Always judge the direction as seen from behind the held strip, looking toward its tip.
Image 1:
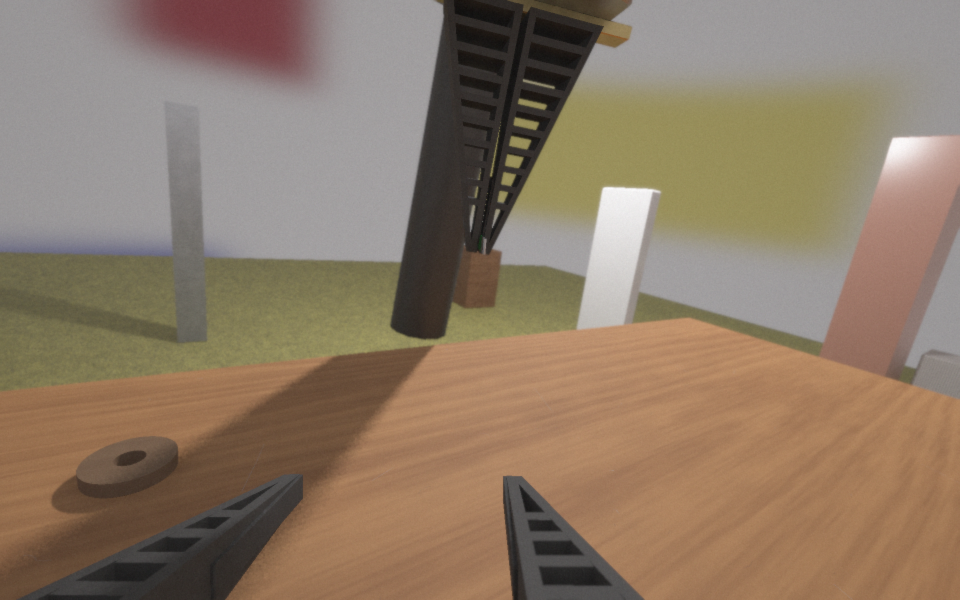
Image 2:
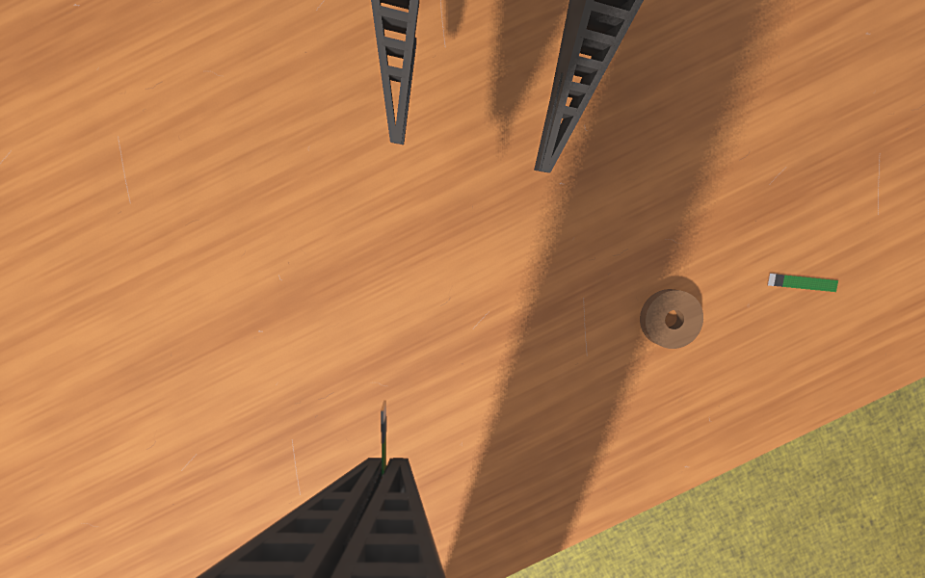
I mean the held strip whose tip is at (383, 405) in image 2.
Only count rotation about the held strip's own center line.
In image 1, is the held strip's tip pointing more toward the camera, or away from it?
toward
